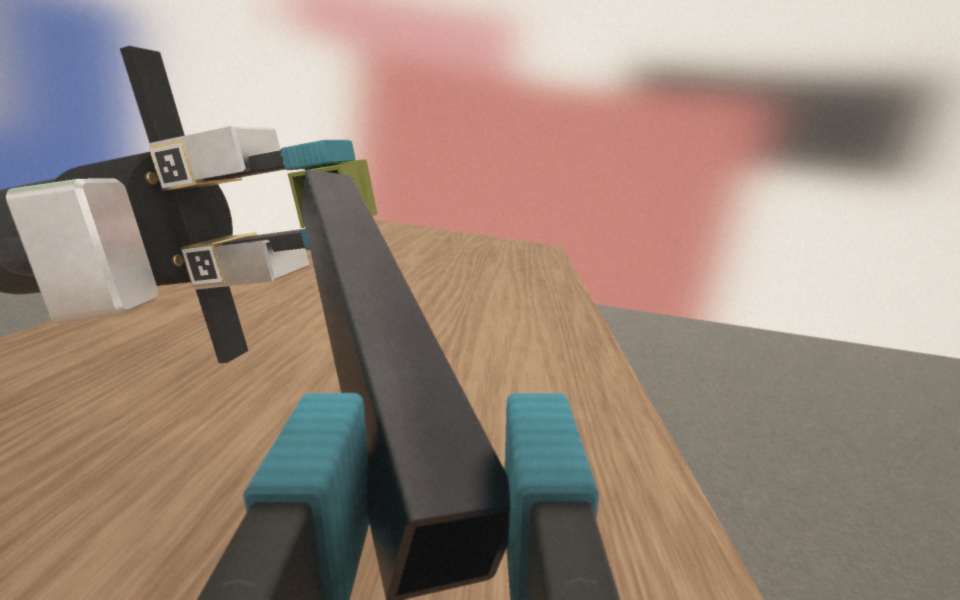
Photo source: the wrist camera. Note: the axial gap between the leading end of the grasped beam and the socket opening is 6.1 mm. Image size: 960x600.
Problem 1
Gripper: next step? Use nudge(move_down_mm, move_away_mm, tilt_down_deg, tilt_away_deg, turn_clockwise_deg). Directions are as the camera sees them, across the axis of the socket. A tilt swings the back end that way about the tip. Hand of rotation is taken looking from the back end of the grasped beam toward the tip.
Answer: nudge(0.3, 4.4, -20, 19, -21)

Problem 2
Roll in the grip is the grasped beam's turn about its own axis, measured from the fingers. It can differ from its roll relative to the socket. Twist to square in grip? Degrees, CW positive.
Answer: -15°

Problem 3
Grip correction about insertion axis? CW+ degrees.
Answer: -15°
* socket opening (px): (320, 196)
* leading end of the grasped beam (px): (327, 194)
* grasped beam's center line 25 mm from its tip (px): (337, 222)
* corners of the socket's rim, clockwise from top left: (292, 176), (337, 169), (348, 216), (303, 223)
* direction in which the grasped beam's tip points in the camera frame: [-0.36, -0.50, 0.79]
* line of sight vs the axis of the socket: 18°
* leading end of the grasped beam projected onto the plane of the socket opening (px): (332, 193)
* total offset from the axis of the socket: 4.4 mm
